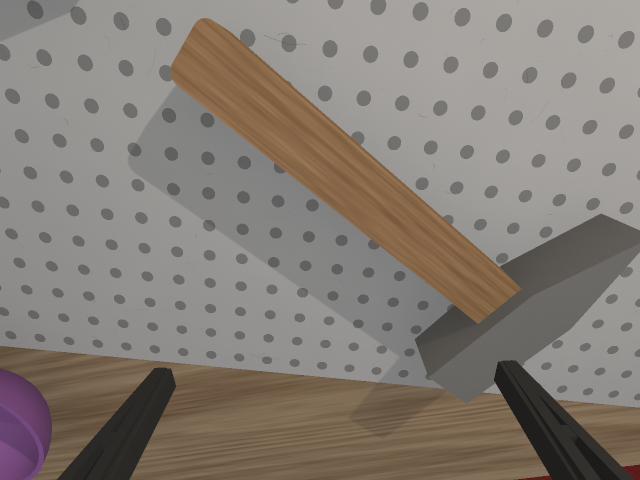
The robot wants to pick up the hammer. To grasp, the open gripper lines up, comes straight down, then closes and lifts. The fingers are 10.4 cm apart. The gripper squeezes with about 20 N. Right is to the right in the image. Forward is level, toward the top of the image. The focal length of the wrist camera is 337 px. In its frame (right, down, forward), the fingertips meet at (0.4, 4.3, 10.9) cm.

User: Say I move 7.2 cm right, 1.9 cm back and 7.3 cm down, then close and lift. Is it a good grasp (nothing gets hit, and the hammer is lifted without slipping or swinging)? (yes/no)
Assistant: no

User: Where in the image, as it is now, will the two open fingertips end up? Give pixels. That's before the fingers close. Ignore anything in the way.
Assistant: (364, 300) and (558, 295)
